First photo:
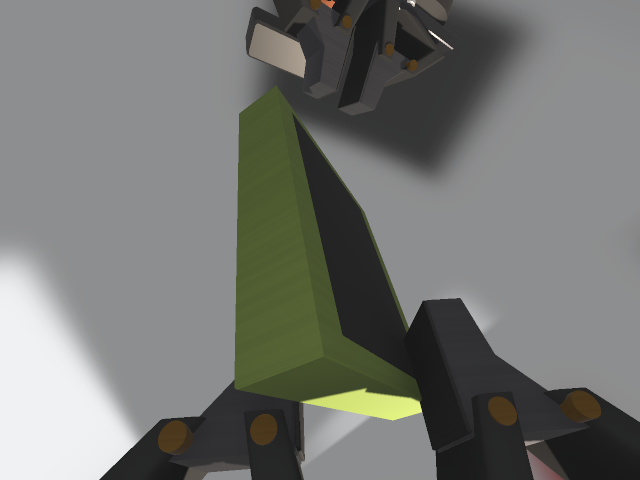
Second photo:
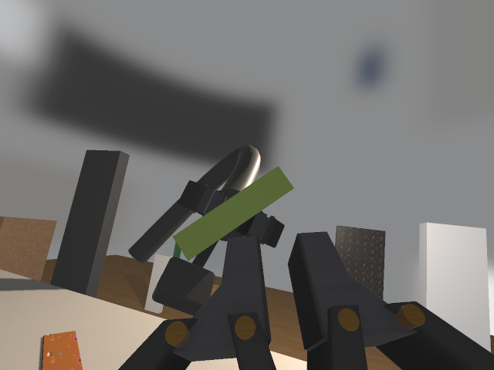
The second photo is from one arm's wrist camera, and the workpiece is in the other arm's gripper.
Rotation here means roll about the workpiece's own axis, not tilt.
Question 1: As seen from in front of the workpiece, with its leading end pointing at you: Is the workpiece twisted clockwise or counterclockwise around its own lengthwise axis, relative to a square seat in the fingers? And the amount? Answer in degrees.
clockwise, 31.0°
